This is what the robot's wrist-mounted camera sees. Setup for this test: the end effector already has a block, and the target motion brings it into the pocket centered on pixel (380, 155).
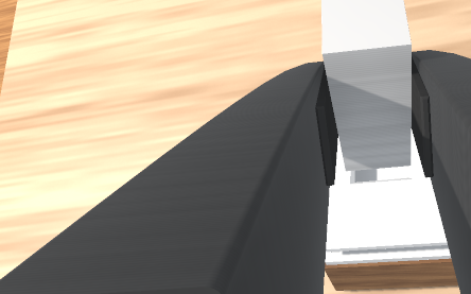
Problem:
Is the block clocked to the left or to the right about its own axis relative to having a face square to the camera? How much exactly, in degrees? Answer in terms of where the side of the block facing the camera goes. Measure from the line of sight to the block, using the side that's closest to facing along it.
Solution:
0°

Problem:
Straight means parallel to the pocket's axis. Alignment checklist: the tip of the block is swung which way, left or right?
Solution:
left

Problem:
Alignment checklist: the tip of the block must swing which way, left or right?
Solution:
right

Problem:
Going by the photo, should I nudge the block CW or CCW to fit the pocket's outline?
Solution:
Nudge it 3° CW.

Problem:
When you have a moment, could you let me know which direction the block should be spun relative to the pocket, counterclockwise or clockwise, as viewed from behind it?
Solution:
Clockwise

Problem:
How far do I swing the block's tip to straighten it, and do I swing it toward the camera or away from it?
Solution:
3°, toward the camera

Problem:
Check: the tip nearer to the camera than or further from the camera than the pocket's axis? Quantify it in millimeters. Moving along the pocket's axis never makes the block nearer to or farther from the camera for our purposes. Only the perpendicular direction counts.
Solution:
Nearer, 17.6 mm

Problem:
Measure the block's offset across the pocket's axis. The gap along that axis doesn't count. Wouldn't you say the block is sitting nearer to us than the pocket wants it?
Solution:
Yes

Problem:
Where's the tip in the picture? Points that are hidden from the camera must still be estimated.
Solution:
(375, 141)

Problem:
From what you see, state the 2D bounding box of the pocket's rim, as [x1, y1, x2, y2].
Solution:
[354, 132, 408, 180]

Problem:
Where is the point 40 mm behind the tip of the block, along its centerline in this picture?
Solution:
(366, 44)

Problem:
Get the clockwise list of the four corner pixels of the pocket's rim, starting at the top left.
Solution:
(354, 137), (405, 132), (408, 176), (354, 180)

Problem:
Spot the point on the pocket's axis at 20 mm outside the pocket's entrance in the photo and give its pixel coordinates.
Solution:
(372, 122)

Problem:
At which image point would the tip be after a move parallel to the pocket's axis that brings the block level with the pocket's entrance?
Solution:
(388, 196)
